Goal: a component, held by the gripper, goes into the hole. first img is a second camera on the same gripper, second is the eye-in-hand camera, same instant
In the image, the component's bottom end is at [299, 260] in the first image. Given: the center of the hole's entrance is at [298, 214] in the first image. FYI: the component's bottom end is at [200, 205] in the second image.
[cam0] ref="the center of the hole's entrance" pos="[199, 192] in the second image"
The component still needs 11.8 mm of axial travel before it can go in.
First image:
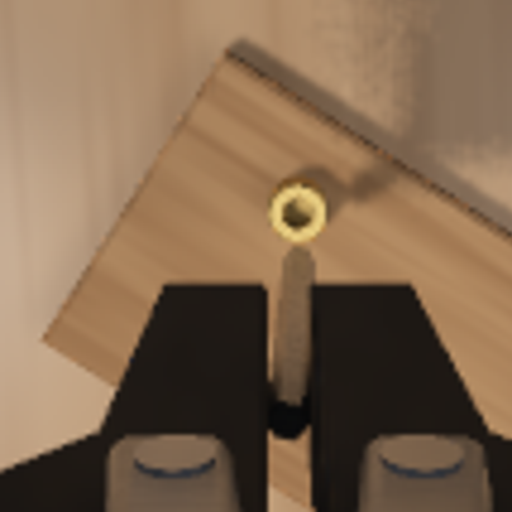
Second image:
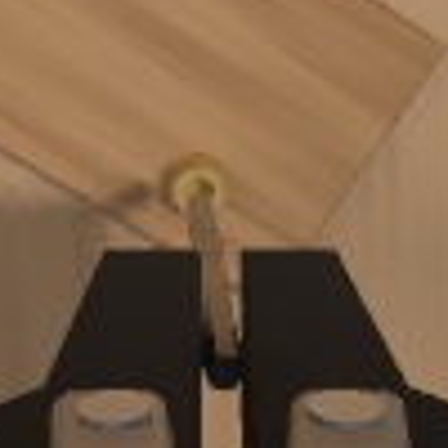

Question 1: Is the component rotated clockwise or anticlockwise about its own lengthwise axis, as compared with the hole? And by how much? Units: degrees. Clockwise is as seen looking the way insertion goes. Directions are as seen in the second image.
Unclear from this view: somewhere between 12° anticlockwise and 50° anticlockwise. I'd look again from closer, or from another side.
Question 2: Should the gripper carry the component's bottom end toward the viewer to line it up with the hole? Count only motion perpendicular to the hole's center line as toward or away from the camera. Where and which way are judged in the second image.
No
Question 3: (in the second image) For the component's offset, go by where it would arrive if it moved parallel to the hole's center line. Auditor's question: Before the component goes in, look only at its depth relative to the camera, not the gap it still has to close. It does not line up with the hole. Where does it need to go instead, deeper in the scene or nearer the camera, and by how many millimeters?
Deeper in the scene, 2.6 mm
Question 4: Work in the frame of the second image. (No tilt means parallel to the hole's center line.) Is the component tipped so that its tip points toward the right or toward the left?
Its tip points toward the left.
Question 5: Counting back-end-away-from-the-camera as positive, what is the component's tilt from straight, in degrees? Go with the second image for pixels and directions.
-3 degrees
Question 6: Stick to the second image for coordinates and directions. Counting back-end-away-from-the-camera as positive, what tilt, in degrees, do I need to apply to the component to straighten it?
3 degrees
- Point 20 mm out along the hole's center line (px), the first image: [301, 252]
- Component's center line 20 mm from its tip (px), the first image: [295, 318]
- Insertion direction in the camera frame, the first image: [0.01, -0.10, 1.00]
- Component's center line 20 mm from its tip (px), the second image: [209, 266]
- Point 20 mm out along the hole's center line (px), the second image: [200, 254]
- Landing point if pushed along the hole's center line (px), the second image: [199, 172]
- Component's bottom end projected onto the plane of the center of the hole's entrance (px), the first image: [297, 236]
